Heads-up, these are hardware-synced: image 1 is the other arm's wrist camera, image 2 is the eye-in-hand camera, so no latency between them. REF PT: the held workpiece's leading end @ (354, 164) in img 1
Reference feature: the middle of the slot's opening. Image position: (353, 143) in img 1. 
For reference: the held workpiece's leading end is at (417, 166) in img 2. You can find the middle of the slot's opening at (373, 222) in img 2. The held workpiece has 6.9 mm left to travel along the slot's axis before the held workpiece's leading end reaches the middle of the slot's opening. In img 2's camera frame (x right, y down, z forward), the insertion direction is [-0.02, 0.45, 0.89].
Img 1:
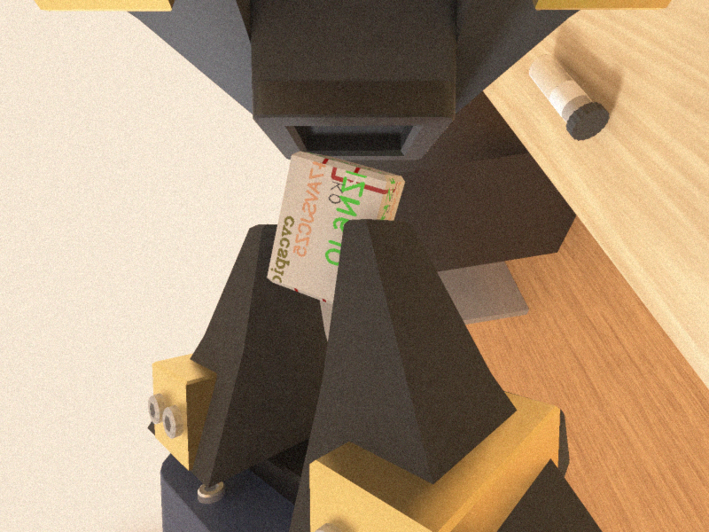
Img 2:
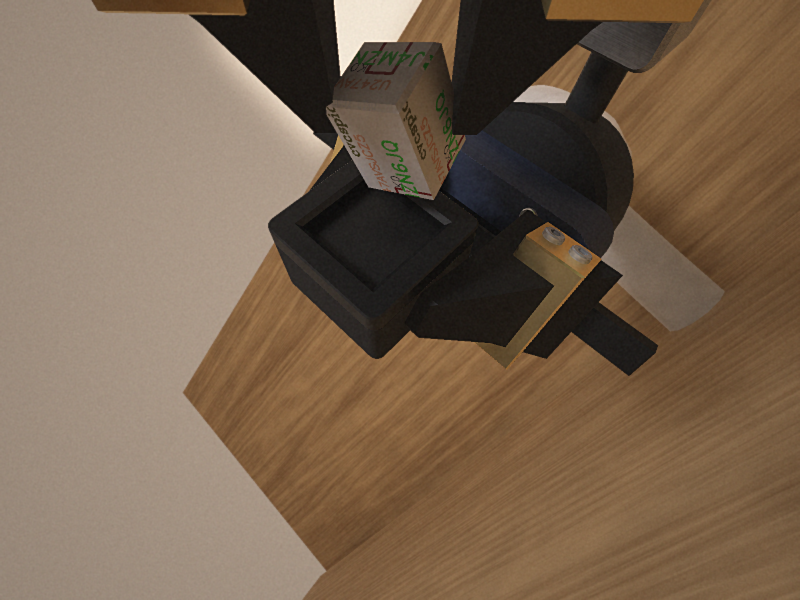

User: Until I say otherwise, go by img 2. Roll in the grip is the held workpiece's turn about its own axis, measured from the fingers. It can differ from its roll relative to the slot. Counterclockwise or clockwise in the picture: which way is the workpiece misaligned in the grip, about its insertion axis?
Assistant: clockwise

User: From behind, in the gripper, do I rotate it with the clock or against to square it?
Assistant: against

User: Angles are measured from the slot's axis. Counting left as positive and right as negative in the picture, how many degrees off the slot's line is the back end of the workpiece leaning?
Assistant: 20°

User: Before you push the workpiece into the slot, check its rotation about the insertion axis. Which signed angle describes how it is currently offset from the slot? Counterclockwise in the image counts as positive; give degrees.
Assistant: +16°

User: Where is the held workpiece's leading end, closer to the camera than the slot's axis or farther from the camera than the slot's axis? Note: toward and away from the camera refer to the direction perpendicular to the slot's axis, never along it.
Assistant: farther

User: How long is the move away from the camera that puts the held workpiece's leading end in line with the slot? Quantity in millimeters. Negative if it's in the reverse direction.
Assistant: -10
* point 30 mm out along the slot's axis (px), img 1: (354, 287)
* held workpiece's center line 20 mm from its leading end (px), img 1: (327, 271)
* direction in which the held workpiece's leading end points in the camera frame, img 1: [0.25, -0.92, -0.29]
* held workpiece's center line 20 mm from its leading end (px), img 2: (384, 85)
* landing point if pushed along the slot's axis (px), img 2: (415, 188)
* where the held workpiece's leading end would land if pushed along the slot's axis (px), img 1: (354, 123)
